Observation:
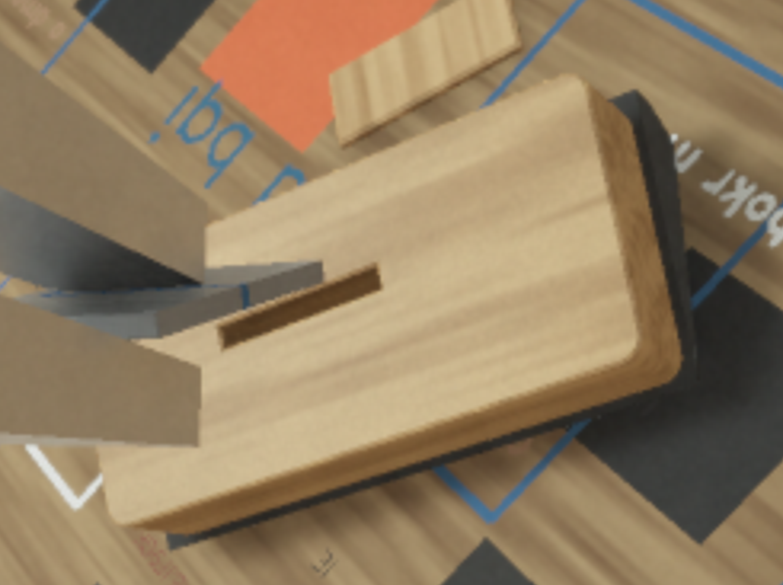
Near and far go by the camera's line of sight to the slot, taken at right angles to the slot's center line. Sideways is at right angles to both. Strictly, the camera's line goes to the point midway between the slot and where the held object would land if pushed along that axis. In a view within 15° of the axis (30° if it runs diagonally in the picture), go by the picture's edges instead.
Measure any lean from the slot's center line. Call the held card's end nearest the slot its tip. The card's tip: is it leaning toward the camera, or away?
away
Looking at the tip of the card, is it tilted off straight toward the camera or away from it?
Away
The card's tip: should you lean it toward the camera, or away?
toward
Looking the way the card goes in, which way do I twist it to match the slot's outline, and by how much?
Counterclockwise, 16°
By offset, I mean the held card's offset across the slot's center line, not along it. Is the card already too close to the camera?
Yes
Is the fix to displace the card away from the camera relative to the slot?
Yes
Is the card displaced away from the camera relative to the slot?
No
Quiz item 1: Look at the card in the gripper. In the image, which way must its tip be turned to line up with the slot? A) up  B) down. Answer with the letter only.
B
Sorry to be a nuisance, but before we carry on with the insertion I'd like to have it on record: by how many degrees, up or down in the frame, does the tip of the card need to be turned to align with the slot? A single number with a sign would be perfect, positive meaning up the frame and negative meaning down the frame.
-17°
